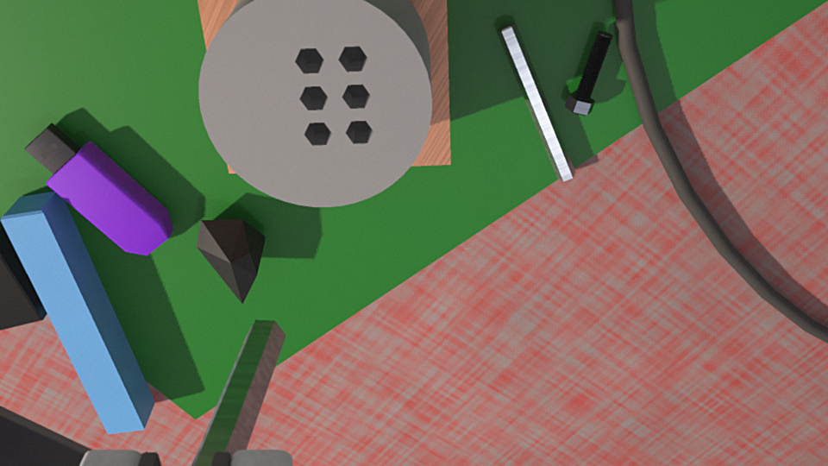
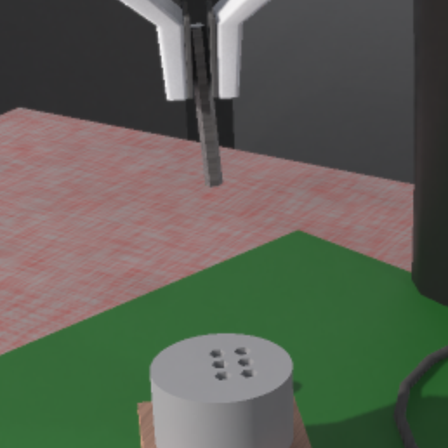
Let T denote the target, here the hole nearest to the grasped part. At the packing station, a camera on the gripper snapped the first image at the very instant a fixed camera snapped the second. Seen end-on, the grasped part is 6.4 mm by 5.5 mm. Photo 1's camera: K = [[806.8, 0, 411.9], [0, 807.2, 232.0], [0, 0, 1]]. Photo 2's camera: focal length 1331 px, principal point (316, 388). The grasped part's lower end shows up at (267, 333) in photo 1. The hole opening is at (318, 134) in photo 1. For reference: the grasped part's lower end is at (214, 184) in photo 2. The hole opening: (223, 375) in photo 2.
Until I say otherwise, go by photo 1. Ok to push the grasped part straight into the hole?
No. Swing the grasped part's tail end 4° right, pivoting on its leading end. Turn it 3° counterclockwise, as seen from its tail end. Then push it straight in.
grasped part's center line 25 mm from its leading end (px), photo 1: (225, 440)
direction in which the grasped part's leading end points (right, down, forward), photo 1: [0.06, -0.47, 0.88]
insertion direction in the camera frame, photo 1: [0.00, -0.51, 0.86]
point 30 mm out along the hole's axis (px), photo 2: (219, 306)
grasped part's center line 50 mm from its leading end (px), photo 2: (198, 45)
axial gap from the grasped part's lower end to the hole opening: 78.8 mm
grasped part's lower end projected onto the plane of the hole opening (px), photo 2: (223, 375)
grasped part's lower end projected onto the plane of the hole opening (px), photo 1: (318, 133)
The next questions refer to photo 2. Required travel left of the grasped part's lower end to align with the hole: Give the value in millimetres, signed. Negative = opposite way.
0.0
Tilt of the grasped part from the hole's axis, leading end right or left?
right
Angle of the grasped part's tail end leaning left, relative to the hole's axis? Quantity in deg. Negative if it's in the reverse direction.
4
